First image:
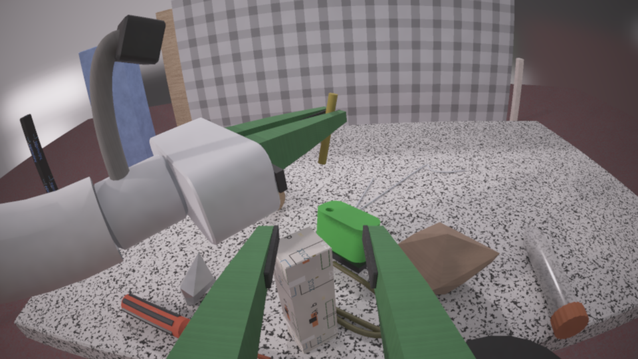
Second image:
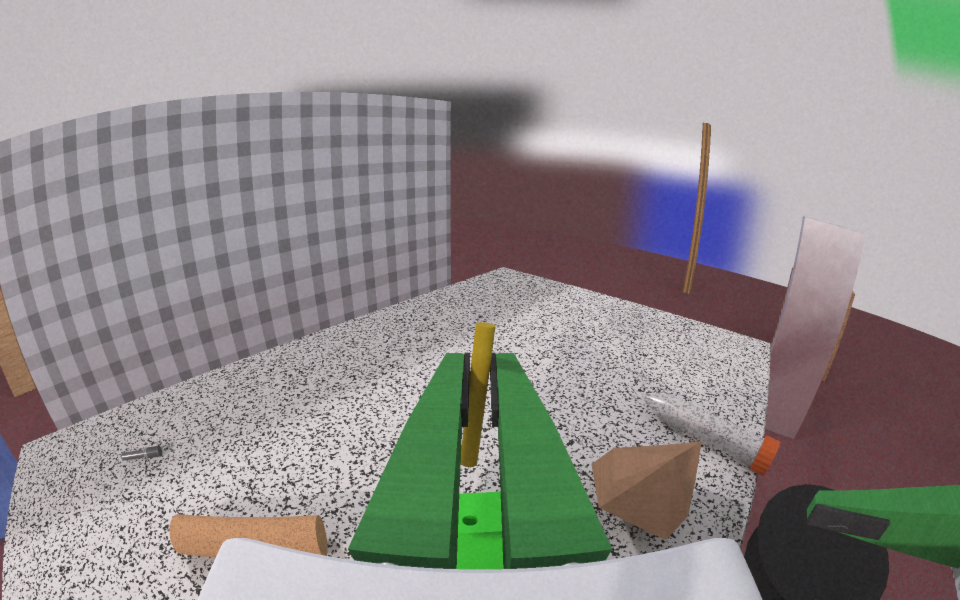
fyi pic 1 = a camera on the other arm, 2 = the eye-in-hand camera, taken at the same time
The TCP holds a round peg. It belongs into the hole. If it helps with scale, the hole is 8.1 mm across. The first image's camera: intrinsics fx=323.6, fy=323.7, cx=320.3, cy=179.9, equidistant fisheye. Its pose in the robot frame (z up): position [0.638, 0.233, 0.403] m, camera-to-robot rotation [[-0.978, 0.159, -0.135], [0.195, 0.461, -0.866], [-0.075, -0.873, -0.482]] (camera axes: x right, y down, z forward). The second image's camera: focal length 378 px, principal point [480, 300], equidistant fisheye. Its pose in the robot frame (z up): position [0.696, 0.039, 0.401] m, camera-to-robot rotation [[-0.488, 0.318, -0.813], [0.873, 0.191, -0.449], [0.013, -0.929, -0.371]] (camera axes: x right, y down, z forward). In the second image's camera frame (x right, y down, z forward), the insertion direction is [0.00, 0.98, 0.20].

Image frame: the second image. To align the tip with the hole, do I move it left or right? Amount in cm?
0.0 cm
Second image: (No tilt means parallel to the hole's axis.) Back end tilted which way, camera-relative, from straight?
Away from the camera.
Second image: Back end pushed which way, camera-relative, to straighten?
Toward the camera.
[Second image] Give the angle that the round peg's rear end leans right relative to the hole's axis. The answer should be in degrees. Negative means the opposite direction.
7
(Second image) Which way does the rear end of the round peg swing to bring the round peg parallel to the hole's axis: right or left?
left
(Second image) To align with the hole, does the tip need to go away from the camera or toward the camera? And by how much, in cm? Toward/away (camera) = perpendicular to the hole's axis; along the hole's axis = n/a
1.4 cm away
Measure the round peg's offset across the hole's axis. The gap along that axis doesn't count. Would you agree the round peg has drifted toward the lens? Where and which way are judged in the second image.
Yes
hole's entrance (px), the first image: [329, 209]
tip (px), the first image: [321, 163]
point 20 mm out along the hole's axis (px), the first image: [331, 190]
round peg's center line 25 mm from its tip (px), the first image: [326, 136]
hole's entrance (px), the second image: [470, 520]
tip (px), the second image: [468, 462]
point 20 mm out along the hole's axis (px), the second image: [469, 493]
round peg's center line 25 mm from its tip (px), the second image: [474, 412]
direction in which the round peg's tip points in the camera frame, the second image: [-0.11, 0.98, 0.17]
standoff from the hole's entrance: 5.0 cm
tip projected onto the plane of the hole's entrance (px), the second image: [470, 538]
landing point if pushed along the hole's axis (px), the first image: [319, 213]
